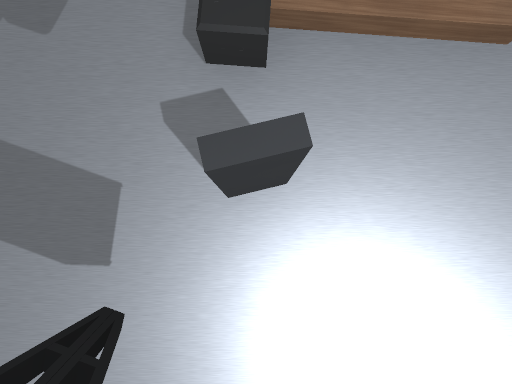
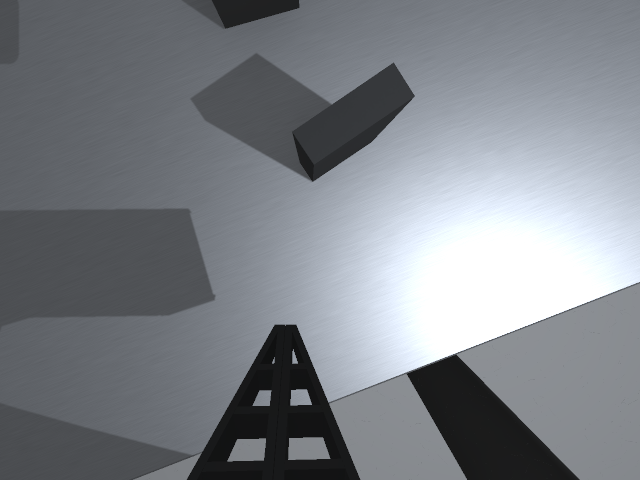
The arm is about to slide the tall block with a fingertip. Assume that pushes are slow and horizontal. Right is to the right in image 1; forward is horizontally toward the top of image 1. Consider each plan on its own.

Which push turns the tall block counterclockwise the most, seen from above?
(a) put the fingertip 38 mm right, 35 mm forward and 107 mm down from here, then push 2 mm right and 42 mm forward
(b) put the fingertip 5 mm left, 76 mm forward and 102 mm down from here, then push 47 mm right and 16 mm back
(b)

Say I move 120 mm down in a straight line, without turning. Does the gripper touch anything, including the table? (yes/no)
yes

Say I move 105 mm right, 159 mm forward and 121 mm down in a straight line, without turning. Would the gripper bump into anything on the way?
Yes.
